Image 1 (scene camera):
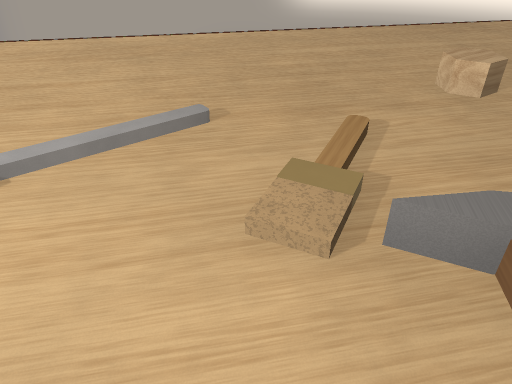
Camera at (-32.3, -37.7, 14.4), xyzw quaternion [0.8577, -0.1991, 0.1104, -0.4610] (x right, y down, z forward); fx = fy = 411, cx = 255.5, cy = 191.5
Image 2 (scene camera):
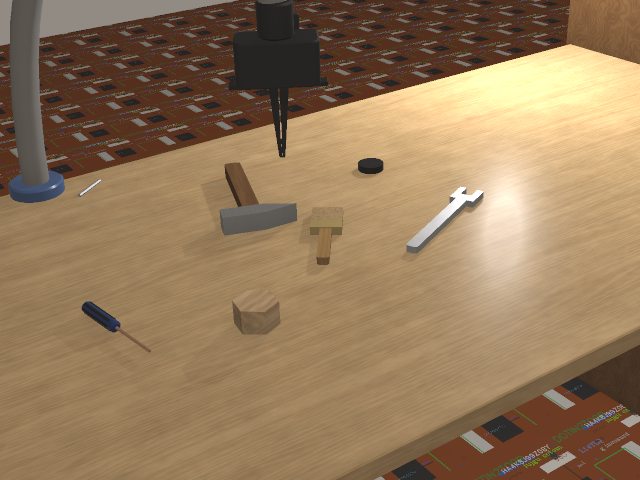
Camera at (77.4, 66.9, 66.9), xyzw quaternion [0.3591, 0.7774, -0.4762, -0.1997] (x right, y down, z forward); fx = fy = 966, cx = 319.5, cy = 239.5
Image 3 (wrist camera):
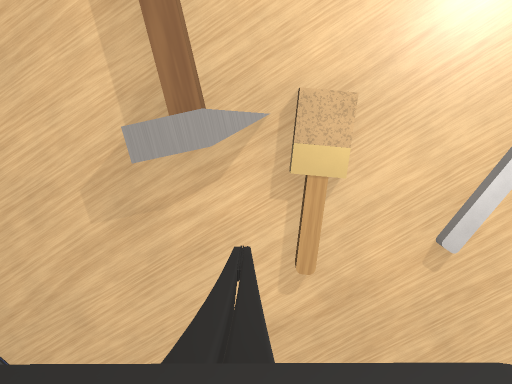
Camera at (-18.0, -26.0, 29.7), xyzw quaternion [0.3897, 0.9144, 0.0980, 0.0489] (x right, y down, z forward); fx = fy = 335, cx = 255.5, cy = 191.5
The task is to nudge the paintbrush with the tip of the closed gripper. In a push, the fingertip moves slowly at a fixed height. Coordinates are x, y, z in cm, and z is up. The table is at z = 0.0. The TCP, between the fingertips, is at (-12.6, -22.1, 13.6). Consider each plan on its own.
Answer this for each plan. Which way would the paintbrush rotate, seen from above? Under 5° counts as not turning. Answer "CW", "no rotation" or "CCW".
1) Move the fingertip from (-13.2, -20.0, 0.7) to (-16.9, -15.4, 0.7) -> CCW
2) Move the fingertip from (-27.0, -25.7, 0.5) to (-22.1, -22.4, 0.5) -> no rotation
